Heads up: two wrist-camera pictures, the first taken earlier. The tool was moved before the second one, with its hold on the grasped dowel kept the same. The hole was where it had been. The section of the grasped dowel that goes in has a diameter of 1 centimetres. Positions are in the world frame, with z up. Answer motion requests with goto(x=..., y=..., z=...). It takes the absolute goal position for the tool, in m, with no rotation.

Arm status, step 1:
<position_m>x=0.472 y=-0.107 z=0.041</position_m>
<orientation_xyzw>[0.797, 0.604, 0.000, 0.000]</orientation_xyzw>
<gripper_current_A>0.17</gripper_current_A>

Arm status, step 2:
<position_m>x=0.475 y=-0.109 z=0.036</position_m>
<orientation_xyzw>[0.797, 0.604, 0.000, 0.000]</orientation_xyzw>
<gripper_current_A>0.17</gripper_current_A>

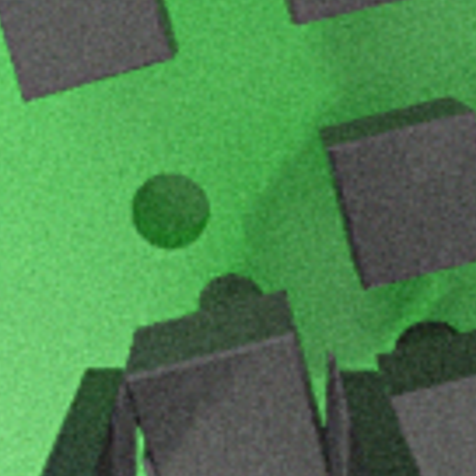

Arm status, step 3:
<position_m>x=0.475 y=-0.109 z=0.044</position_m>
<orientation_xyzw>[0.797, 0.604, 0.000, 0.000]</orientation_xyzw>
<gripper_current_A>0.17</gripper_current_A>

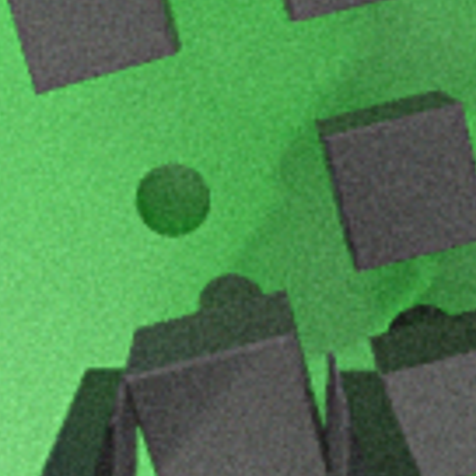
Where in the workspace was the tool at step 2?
x=0.475 y=-0.109 z=0.036
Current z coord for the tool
0.044
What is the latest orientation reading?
[0.797, 0.604, 0.000, 0.000]
